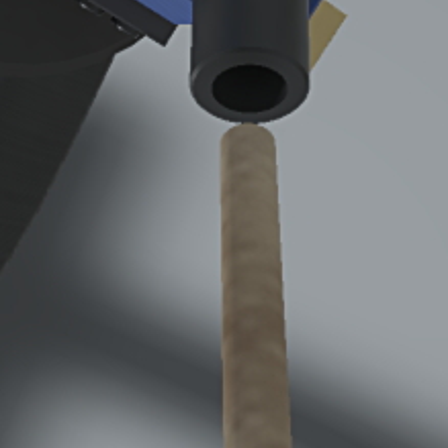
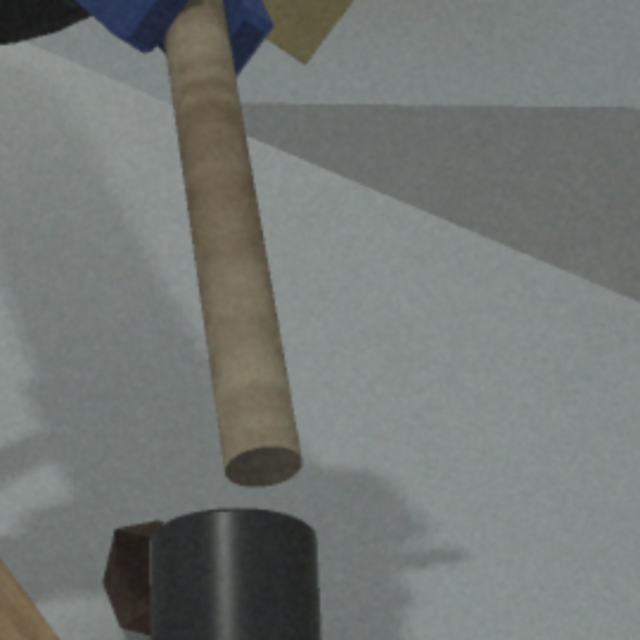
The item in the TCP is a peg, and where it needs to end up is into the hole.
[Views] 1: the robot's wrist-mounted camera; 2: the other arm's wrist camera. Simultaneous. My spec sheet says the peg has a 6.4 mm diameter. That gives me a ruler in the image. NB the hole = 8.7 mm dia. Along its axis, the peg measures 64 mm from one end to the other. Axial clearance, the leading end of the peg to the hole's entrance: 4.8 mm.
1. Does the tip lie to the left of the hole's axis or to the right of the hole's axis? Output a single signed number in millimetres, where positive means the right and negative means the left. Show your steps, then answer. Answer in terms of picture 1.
Tip at (247, 144), hole at (249, 89)
Gap along the axis ≈ 4.8 mm
Pushed straight in, it lands at (247, 111)
Its miss has a component of 1.3 px to the left
Scale that way ≈ 8.69 px/mm
Offset = 1.3 / 8.69 = 0.1 mm
Final answer: -0.1
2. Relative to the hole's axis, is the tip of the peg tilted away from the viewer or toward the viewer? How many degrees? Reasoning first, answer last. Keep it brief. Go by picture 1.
If it were straight, the peg would be seen about 54° from end-on
It's seen about 43° from end-on
Its back end leans 54 - 43 = 11° toward the viewer, so its tip points away from the viewer
Final answer: 11° away
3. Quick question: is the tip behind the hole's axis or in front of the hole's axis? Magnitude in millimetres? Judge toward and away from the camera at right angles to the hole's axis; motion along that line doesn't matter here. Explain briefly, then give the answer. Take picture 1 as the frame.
Picture 1: tip at (247, 144), hole at (249, 89)
Picture 2: tip at (263, 467), hole at (233, 535)
Let g be the gap along the axis, d the offset away from picture 1's camera, and s the offset to the right in picture 1
s ≈ -0.2 mm
In picture 1 it looks 6.2 mm out along the axis: 0.78 g + 0.63 d = 6.2
In picture 2 it looks 2.6 mm across the axis (right is positive): 0.69 d + 0.73 s = 2.6
Solving: g = 4.7 mm, d = 4.0 mm
Final answer: 4.0 mm behind
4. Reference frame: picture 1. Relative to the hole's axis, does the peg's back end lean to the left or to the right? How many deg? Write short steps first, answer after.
Tip at (247, 144)
30 mm back along its center line: (254, 351)
If it were straight, that would be at (244, 379)
The difference has a component of 9.5 px to the right
At about 9.81 px/mm, that's 9.5 / 9.81 = 1.0 mm
Its back end leans asin(1.0 / 30) = 2° that way, so its tip points to the left
Final answer: 2° right
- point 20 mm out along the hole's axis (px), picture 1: (247, 238)
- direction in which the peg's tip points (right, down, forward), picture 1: [-0.01, -0.79, 0.61]
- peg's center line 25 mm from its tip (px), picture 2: (226, 231)
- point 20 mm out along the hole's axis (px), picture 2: (227, 319)
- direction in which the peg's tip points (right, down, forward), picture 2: [0.11, 0.86, -0.50]
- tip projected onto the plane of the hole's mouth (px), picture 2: (265, 522)
